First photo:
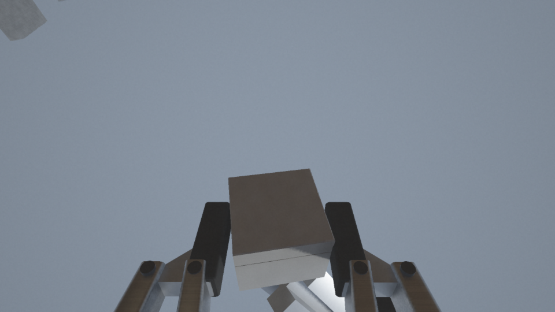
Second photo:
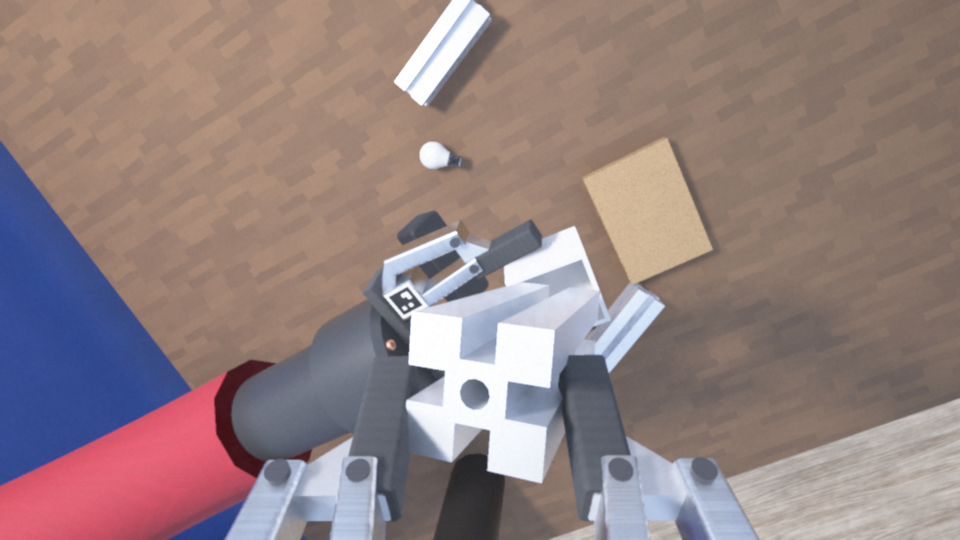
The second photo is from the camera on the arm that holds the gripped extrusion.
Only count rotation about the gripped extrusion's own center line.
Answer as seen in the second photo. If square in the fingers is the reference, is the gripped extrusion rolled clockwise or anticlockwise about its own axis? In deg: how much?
Clockwise, 5°
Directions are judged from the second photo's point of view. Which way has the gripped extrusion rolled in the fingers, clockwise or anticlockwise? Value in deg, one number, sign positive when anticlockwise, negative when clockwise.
-5
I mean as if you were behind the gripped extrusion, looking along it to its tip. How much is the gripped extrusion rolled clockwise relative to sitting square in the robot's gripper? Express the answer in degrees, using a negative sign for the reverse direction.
5
